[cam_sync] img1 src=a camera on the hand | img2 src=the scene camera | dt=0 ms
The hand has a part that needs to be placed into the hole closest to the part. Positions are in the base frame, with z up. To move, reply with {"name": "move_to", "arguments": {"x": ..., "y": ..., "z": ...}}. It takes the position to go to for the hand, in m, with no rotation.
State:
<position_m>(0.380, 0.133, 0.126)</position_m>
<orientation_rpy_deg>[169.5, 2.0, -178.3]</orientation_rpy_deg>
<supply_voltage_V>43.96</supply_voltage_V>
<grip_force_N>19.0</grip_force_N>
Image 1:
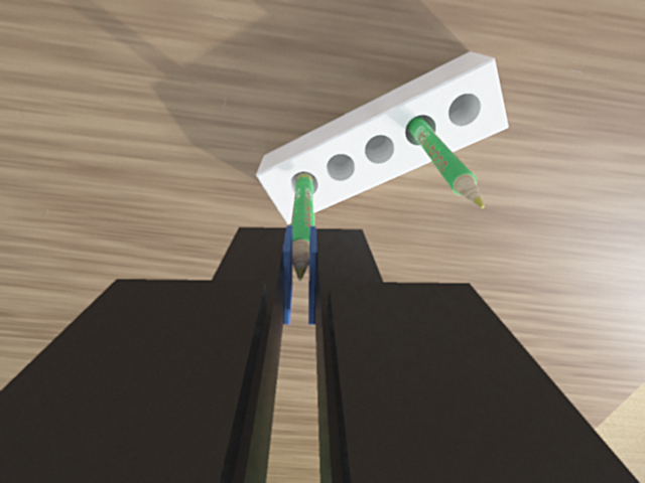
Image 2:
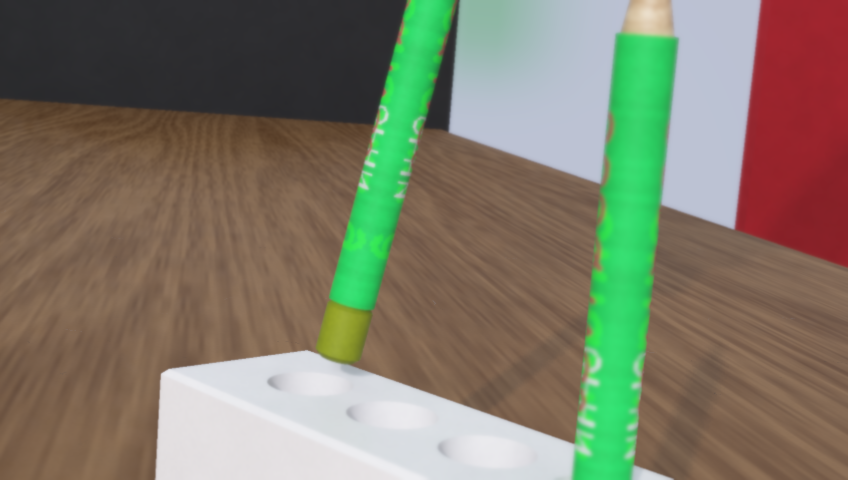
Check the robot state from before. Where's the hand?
(0.380, 0.133, 0.126)
